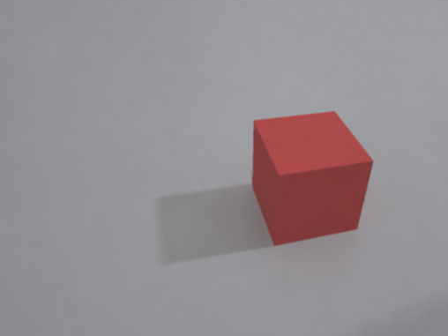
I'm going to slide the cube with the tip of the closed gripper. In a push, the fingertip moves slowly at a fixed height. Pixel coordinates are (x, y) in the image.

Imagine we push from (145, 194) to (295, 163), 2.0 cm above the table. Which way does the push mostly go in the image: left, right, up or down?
right

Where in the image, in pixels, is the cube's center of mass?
(305, 175)

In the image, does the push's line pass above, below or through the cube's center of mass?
Above it

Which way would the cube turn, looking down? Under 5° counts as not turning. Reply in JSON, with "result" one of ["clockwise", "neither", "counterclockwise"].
{"result": "clockwise"}
